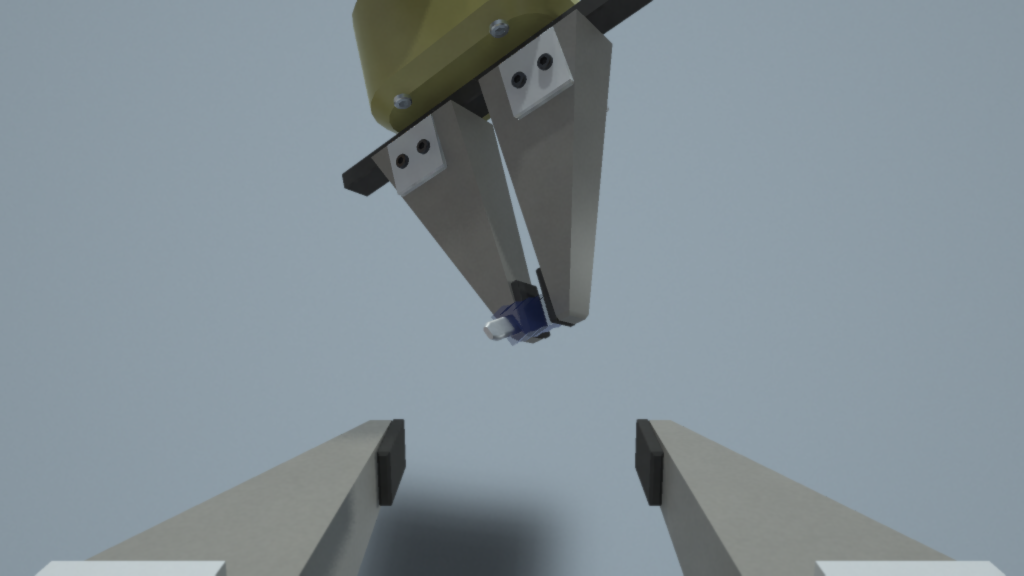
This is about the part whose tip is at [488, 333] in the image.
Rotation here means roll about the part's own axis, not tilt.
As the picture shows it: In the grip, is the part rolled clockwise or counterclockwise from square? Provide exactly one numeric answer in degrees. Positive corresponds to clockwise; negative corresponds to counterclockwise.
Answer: -14.5
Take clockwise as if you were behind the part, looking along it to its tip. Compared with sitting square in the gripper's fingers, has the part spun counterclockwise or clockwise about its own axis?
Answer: clockwise
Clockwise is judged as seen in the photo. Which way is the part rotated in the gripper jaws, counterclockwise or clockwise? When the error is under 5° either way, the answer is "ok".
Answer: counterclockwise
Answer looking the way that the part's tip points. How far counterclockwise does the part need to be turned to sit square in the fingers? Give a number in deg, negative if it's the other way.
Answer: +14.5
